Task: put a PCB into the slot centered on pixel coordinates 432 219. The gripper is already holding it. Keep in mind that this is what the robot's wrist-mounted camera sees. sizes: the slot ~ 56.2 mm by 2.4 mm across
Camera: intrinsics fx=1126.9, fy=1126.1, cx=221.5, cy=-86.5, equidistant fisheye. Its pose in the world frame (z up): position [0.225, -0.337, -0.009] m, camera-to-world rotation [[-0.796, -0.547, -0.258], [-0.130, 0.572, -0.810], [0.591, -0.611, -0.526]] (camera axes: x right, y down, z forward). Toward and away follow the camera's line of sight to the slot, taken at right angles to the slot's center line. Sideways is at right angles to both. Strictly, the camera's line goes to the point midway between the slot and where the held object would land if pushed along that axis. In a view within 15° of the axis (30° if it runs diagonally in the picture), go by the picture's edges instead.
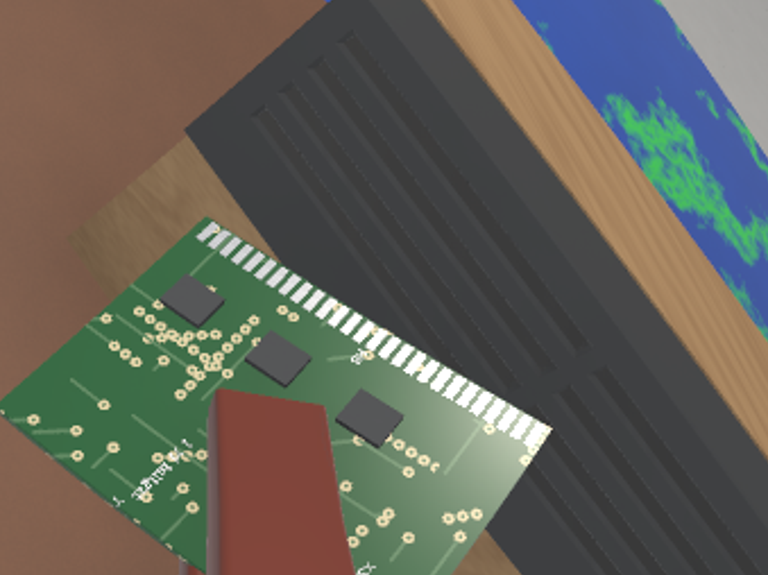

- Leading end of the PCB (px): [370, 322]

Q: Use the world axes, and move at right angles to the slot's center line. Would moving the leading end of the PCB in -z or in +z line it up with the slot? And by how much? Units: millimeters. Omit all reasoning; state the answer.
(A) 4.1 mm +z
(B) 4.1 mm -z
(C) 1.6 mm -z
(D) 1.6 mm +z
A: A

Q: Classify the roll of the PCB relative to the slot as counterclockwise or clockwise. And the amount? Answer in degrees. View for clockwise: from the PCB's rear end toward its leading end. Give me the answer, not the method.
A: 29 degrees counterclockwise

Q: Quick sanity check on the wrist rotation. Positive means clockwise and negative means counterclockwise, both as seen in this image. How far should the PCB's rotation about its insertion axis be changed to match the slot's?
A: 29°

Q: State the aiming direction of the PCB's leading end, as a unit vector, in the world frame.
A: [-0.42, -0.85, 0.31]
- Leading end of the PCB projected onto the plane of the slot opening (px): [433, 259]
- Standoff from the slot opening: 20.1 mm

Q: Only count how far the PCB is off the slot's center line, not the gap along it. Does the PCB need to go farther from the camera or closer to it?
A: Closer to the camera, by 4.9 mm.
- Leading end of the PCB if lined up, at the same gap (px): [369, 280]

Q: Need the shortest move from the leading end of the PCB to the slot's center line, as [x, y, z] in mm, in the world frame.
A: [4.1, -2.8, 4.1]

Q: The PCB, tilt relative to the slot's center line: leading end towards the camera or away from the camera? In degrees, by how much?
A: 19 degrees towards

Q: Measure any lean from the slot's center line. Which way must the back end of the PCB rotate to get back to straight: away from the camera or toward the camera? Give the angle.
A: Toward the camera, 19°

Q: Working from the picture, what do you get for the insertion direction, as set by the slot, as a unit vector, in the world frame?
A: [-0.56, -0.83, 0.00]
